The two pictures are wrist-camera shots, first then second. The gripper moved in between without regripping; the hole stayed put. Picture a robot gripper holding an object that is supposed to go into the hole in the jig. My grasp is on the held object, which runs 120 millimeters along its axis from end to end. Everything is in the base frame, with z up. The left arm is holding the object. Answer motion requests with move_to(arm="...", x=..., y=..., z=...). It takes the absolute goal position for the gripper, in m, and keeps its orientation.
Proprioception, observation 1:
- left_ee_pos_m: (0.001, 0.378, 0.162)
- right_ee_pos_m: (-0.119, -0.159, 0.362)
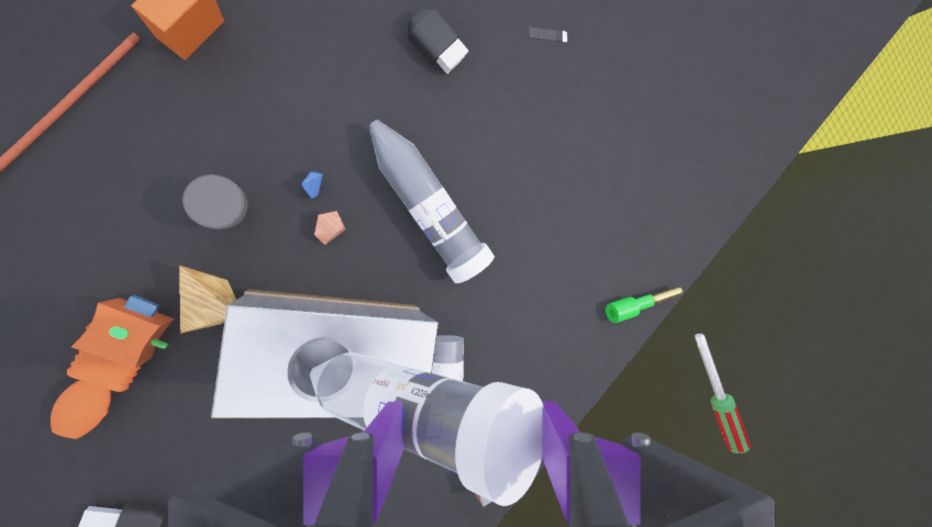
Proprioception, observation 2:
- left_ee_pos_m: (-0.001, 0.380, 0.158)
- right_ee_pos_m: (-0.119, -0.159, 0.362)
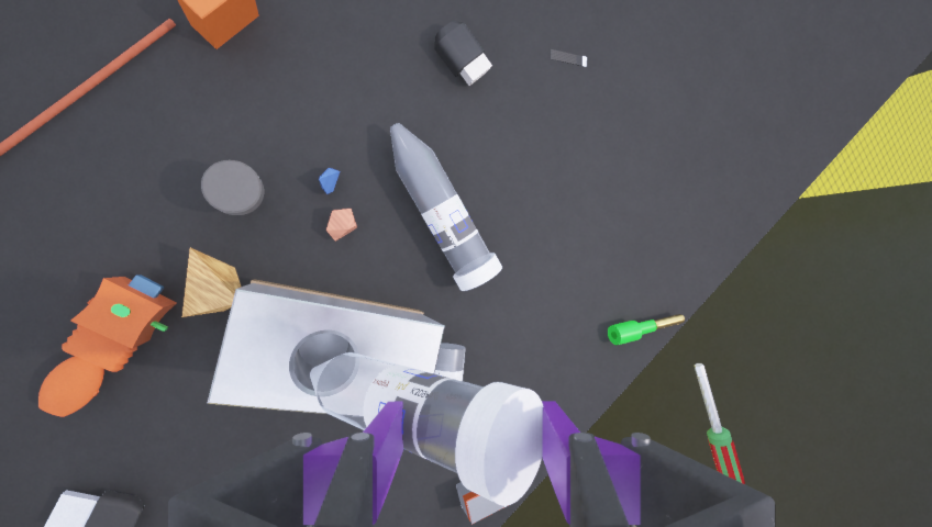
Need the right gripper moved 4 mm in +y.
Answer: move_to(arm="right", x=-0.119, y=-0.155, z=0.362)
